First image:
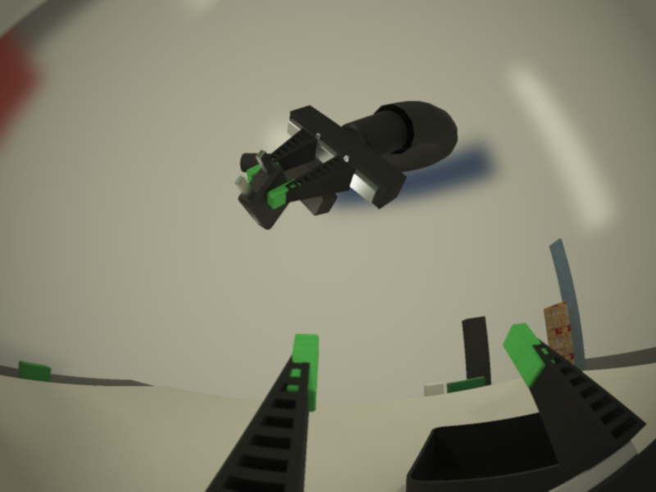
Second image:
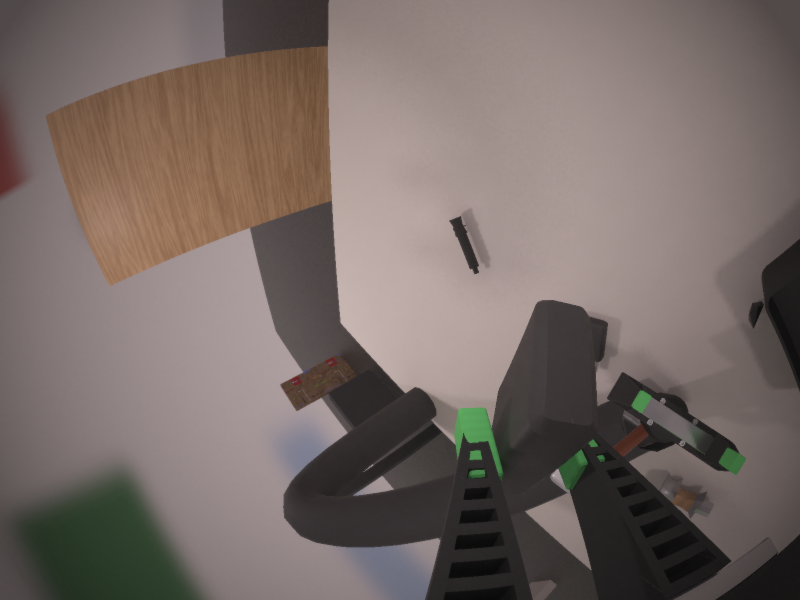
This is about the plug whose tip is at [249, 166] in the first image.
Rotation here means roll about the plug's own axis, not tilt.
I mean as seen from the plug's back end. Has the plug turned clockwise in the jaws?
yes
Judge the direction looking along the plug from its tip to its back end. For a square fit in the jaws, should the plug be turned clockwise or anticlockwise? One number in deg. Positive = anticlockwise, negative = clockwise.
-16.5
